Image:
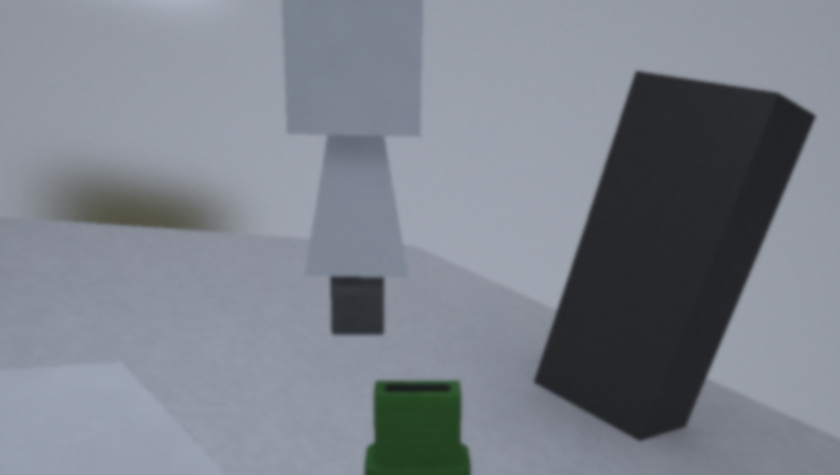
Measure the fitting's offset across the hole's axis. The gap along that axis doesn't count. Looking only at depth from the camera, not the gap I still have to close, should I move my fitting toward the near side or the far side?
Toward the near side.
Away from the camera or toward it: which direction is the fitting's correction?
Toward the camera.
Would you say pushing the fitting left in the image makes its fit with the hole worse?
Yes
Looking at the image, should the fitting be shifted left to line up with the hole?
No
